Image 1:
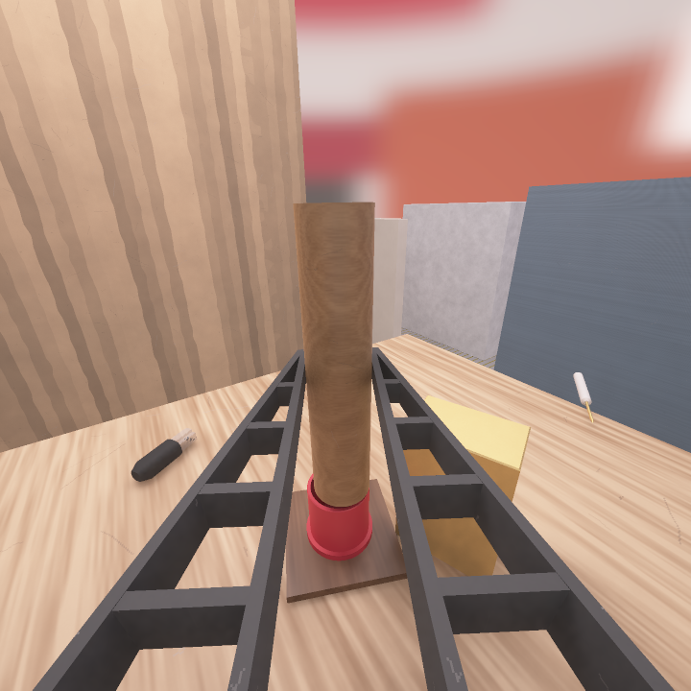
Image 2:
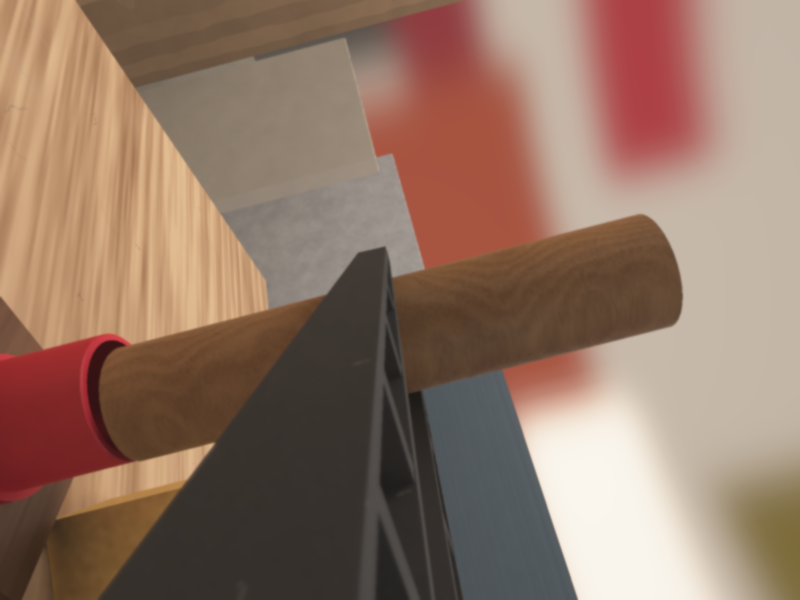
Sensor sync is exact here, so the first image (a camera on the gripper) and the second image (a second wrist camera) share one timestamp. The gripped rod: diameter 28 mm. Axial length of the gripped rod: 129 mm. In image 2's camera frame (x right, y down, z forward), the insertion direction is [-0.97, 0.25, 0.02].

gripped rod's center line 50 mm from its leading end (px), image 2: [332, 352]
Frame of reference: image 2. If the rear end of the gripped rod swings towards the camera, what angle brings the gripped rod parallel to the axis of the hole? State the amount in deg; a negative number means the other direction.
0.0
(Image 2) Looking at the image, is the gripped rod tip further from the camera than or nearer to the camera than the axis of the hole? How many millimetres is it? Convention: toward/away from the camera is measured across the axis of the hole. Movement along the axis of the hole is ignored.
nearer, 0.3 mm
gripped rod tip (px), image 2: [134, 403]
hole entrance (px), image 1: [338, 484]
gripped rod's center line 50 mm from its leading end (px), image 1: [339, 398]
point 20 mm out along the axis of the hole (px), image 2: [202, 376]
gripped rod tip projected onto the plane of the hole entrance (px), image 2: [125, 405]
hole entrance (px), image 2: [123, 396]
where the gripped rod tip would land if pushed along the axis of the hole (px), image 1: [341, 486]
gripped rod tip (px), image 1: [341, 482]
